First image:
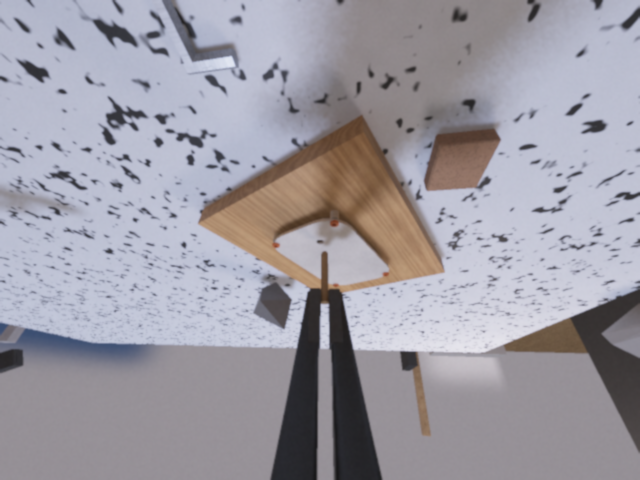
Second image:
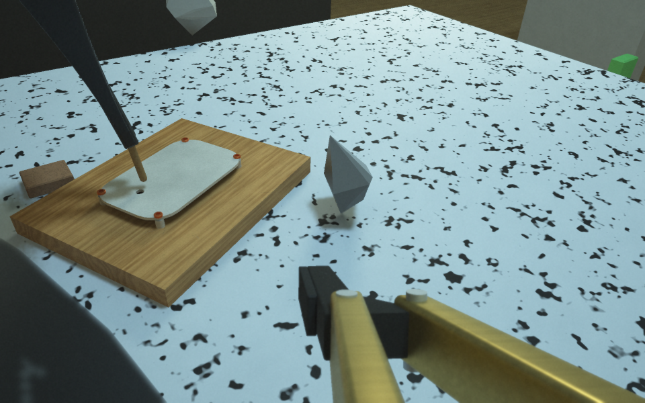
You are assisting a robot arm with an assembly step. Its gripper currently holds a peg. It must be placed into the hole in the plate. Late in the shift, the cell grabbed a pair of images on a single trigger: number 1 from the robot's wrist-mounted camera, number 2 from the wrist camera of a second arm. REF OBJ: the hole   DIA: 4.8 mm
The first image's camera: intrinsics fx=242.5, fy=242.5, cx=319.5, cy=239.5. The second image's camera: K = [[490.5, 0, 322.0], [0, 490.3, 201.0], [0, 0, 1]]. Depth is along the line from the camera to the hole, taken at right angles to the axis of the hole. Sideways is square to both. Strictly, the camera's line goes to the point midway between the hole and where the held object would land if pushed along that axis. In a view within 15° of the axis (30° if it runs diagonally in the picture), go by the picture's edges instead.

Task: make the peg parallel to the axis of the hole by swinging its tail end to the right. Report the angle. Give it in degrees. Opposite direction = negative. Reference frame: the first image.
-2

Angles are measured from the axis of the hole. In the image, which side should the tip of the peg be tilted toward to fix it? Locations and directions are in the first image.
Right

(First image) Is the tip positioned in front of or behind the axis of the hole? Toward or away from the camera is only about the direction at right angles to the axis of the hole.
Behind

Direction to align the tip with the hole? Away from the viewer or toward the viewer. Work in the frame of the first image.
Toward

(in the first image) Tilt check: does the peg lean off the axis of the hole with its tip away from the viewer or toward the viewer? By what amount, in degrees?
7° away

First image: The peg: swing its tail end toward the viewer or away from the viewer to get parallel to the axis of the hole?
Away
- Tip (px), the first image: (324, 251)
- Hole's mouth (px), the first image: (320, 242)
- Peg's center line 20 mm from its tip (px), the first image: (324, 278)
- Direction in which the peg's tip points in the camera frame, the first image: [0.01, -0.77, 0.64]
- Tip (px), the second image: (144, 181)
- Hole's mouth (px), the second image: (139, 191)
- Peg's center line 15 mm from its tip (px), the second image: (136, 160)
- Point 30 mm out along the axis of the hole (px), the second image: (129, 148)
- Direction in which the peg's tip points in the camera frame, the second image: [0.09, 0.79, 0.60]
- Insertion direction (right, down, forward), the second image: [-0.03, 0.81, 0.59]
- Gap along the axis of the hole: 4.5 mm
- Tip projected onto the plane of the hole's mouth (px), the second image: (145, 187)
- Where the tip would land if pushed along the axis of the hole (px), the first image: (324, 245)
